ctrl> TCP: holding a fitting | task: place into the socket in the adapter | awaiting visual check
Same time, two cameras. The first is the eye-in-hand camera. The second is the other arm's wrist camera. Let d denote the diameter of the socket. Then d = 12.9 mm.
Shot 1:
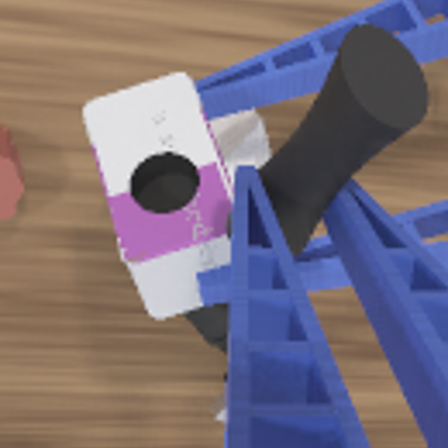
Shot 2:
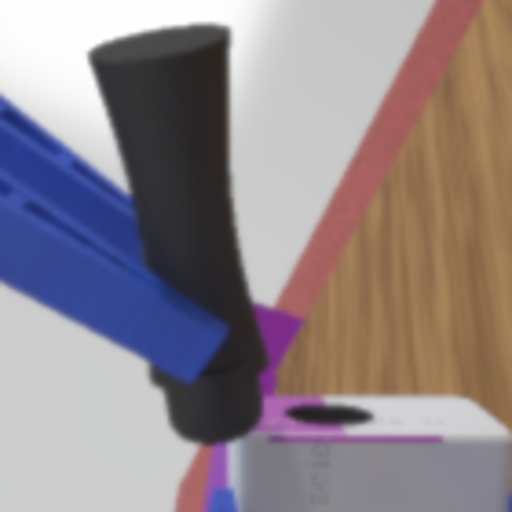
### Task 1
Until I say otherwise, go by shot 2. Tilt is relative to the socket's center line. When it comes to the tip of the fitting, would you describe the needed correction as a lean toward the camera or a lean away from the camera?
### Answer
Toward

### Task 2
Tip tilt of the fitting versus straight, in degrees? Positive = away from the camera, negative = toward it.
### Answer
+22.0°

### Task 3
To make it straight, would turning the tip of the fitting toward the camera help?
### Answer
Yes

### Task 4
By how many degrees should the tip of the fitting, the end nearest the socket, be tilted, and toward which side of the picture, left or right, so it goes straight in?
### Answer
6.7° to the left

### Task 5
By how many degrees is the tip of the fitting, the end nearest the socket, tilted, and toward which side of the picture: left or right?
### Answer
6.7° to the right

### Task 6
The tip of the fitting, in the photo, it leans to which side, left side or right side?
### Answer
right

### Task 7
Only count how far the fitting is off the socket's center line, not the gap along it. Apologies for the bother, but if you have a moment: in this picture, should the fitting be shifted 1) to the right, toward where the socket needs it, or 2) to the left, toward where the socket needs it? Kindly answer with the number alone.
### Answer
1

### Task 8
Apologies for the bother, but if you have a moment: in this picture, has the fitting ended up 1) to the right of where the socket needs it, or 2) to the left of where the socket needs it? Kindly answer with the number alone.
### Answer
2

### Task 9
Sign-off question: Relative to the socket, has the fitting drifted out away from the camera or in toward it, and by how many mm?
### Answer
In toward the camera, 14.8 mm

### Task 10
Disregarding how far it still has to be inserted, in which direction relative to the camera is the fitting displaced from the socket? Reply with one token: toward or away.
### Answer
toward
